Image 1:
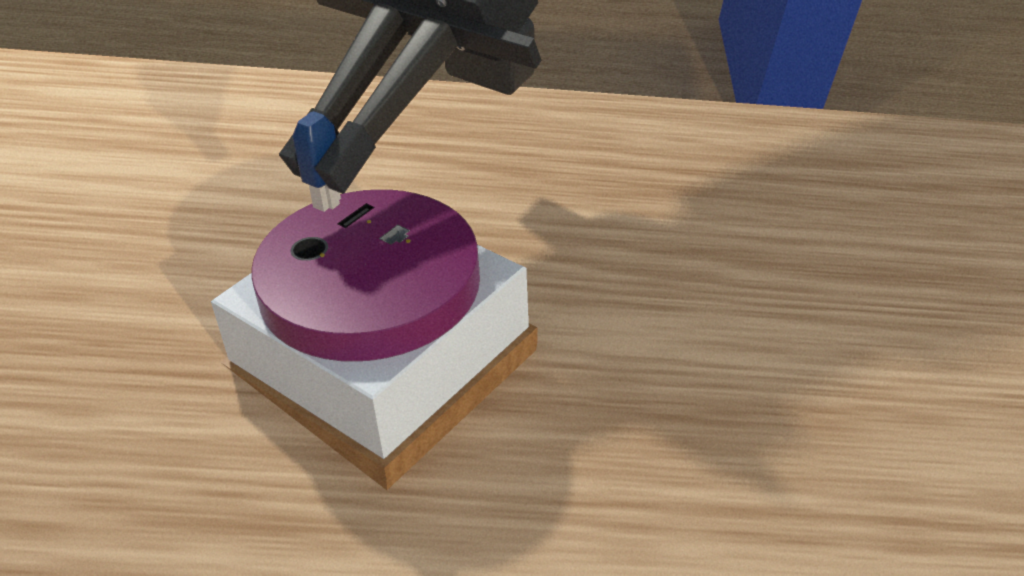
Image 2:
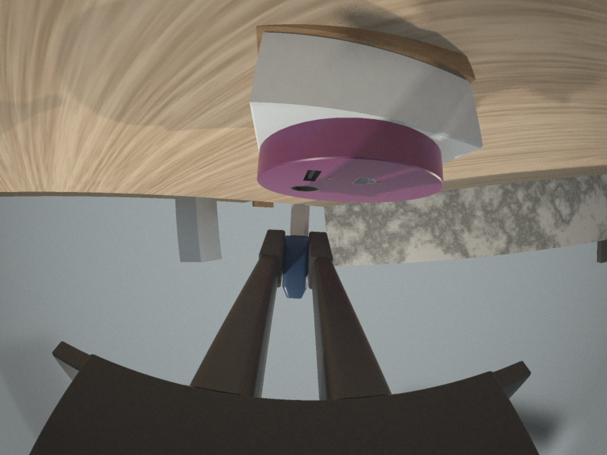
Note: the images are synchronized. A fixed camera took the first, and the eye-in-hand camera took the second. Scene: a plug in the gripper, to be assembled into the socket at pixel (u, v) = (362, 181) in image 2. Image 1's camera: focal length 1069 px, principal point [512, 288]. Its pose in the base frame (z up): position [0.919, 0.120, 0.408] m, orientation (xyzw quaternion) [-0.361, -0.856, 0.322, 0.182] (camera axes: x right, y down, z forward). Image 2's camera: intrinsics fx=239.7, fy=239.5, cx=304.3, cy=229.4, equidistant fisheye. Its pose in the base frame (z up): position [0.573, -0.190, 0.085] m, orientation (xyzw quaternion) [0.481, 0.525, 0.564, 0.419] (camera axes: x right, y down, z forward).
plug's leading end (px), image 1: [327, 203]
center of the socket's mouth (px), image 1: [394, 234]
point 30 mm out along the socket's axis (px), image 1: [386, 181]
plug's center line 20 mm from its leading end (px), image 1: [320, 167]
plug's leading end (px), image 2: [298, 205]
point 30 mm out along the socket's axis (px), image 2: [361, 243]
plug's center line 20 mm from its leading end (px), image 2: [296, 245]
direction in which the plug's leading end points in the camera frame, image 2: [0.05, -1.00, 0.03]
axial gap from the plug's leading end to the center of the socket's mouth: 12.6 mm
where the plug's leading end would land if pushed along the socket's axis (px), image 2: [299, 181]
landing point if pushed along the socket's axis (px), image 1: [331, 225]
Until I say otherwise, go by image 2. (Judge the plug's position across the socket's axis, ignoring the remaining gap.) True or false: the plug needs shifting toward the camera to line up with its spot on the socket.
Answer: True
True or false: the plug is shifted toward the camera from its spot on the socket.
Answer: False
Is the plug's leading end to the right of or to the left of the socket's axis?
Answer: left
